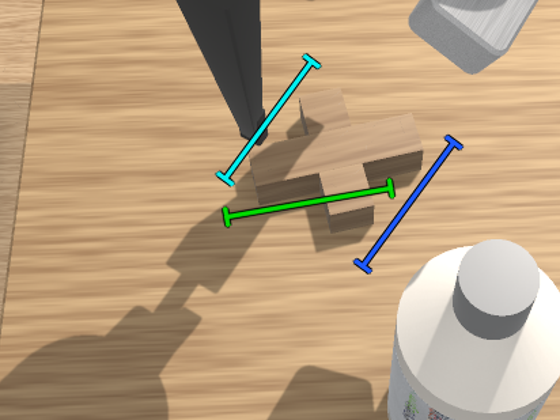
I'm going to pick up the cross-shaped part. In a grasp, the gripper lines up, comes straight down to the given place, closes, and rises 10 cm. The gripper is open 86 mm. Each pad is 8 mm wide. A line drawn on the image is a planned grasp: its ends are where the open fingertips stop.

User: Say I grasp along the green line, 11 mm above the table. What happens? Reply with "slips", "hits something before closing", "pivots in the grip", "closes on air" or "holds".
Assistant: holds
